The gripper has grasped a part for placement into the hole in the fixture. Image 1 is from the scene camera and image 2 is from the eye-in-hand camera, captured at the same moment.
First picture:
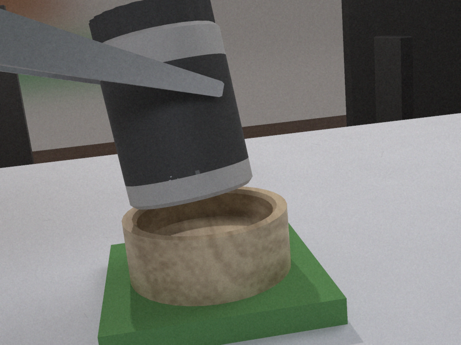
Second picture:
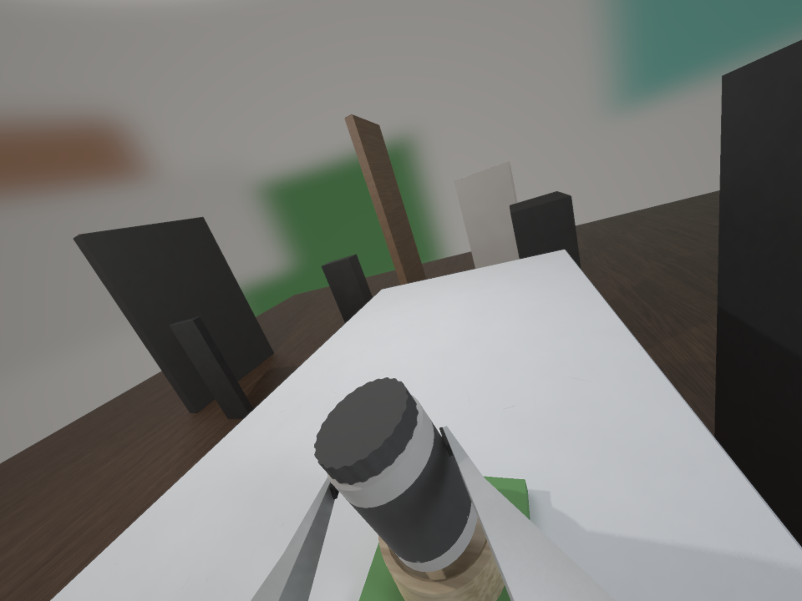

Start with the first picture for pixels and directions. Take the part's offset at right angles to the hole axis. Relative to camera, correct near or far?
Far

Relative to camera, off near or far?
Near

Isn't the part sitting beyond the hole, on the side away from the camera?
No

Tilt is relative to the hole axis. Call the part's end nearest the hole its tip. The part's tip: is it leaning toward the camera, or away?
toward

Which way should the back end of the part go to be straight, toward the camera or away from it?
Toward the camera, by 9°.

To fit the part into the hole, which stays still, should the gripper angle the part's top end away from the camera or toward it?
Angle the top end 9 degrees toward the camera.

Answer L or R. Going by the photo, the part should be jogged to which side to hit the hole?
R

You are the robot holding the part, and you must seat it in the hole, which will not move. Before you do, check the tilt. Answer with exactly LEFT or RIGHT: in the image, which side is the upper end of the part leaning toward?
LEFT

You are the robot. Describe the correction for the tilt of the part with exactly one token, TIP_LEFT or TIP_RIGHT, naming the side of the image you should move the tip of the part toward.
TIP_LEFT
